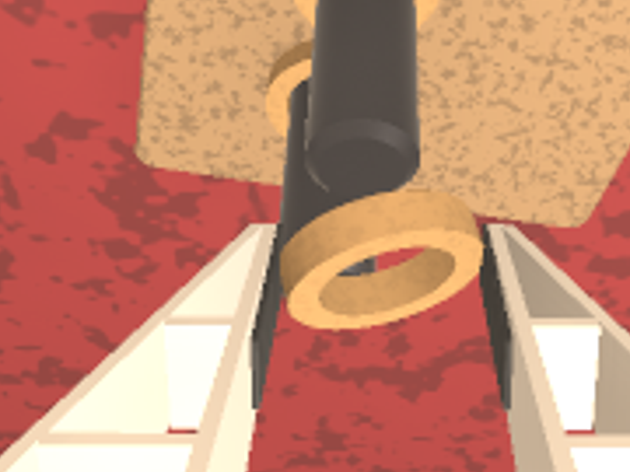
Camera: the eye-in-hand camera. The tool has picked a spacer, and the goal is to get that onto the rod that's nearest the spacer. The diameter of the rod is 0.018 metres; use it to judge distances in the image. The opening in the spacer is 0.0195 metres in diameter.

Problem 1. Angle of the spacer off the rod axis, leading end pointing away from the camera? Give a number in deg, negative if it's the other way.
-11
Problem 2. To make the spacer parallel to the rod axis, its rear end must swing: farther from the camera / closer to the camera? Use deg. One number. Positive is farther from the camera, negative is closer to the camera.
-11
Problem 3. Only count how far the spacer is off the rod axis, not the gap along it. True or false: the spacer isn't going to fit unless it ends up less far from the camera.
False
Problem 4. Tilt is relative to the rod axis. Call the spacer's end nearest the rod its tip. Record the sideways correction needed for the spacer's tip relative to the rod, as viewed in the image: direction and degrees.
Right, 16°
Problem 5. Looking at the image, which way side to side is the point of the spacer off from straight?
Left
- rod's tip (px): (362, 169)
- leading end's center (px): (376, 242)
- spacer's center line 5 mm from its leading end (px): (385, 274)
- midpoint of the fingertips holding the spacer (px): (382, 252)
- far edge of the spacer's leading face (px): (370, 285)
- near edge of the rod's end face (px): (362, 138)
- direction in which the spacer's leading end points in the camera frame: [-0.26, -0.80, 0.54]
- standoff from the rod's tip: 16 mm
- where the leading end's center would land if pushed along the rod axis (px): (376, 157)
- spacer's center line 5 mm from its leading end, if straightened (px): (375, 271)
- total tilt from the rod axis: 19°
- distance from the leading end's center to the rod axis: 4 mm
